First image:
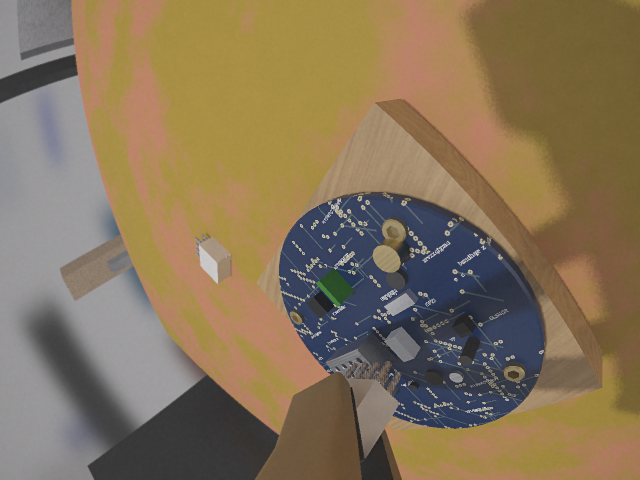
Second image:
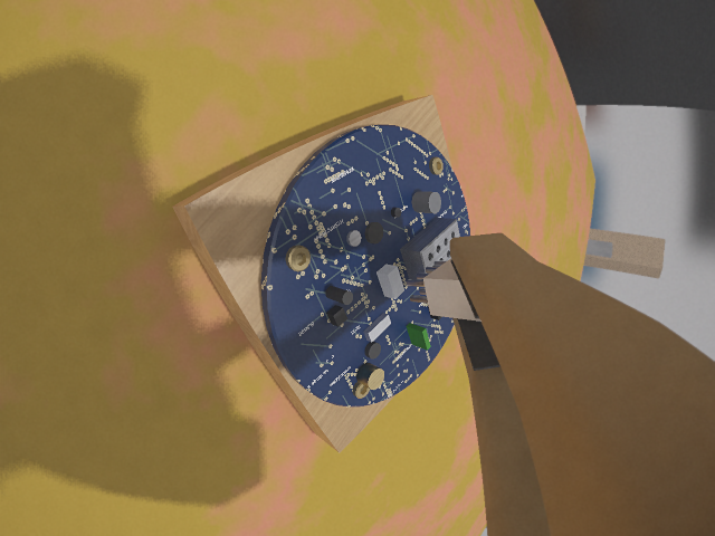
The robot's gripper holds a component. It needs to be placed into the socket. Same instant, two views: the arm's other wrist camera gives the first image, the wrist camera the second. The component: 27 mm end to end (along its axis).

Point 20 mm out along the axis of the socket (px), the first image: (317, 411)
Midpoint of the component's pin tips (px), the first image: (376, 369)
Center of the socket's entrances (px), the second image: (444, 251)
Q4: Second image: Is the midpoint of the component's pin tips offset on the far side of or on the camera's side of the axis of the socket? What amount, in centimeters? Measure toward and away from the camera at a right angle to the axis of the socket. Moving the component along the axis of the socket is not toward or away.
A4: Camera's side, 1.39 cm
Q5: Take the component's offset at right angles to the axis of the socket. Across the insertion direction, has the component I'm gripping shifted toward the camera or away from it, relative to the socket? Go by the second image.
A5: It has shifted toward the camera.
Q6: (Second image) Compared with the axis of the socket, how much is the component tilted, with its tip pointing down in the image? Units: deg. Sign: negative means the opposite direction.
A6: +8
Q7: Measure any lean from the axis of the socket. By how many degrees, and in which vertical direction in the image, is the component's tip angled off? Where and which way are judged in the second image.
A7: 8° down
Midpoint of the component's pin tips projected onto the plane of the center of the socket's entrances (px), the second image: (415, 278)
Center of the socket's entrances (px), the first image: (352, 370)
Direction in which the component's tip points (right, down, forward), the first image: [0.57, -0.55, 0.61]
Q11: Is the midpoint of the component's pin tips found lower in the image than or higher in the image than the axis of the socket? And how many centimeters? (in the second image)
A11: Lower, 1.06 cm
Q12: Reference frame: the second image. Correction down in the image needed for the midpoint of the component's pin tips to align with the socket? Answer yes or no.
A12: No
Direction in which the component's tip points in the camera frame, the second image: [-0.68, -0.02, 0.73]
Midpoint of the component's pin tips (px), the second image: (424, 280)
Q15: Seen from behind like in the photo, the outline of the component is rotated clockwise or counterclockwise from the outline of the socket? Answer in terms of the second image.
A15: clockwise
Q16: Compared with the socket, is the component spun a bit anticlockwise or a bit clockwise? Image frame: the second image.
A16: clockwise
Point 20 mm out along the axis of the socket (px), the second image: (495, 259)
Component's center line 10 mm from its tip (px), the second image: (451, 281)
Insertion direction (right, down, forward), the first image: [0.61, -0.44, 0.66]
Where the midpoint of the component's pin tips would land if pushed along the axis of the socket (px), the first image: (382, 361)
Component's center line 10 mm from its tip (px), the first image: (359, 395)
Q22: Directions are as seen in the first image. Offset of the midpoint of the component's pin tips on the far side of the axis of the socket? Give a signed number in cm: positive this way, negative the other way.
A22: -1.65
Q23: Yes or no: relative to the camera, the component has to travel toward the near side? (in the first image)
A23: No
